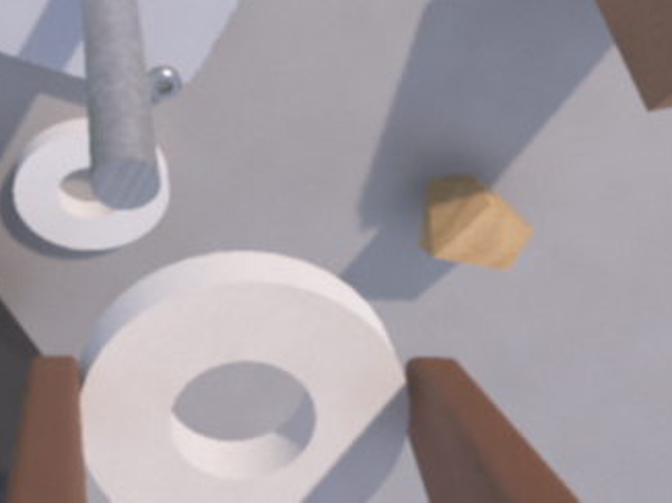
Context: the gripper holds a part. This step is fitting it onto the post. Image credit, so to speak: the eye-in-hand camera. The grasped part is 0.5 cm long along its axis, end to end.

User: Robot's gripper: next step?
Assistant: Swing the part's tail end 2 degrees left and 11 degrees to the far side, pivoting on its leading end. Shift the part 9 mm left and 8 mm to the far side. Then guide it straight on.

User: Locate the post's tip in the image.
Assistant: [125, 184]

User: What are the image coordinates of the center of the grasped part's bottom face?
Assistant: [234, 385]

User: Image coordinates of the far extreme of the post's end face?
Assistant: [129, 210]

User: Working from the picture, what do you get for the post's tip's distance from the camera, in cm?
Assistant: 15.3 cm

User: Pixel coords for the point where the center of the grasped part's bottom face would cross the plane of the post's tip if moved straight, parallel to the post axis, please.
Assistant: [191, 131]

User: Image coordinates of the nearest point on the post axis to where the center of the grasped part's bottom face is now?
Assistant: [148, 443]

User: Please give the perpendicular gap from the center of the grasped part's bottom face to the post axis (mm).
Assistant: 12
